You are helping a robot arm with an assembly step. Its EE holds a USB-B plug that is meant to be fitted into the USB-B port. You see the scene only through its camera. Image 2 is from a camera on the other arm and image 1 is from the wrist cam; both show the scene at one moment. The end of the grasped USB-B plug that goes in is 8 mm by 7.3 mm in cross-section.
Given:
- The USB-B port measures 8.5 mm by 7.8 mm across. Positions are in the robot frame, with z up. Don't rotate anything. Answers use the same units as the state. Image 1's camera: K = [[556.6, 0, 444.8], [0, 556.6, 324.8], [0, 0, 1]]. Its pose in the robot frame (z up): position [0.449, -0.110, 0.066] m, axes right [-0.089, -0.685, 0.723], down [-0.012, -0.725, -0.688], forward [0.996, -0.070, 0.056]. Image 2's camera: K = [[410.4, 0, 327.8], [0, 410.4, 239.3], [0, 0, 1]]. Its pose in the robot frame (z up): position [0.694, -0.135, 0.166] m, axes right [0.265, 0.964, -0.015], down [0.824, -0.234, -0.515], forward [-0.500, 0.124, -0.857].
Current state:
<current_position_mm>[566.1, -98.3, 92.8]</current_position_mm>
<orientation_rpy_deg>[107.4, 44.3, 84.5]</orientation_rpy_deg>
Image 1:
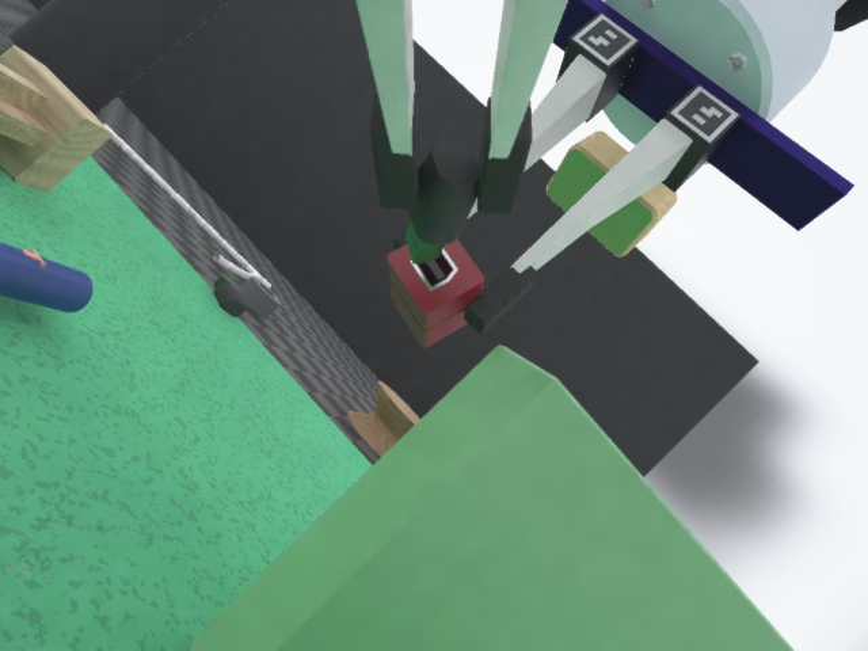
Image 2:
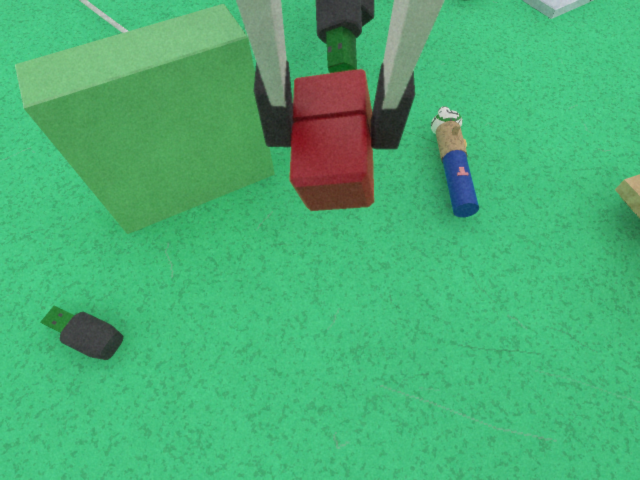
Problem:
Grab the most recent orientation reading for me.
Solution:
[107.4, 44.3, 84.5]
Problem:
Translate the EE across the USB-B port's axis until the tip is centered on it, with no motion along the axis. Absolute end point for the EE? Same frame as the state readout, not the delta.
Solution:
[566.3, -100.2, 96.0]
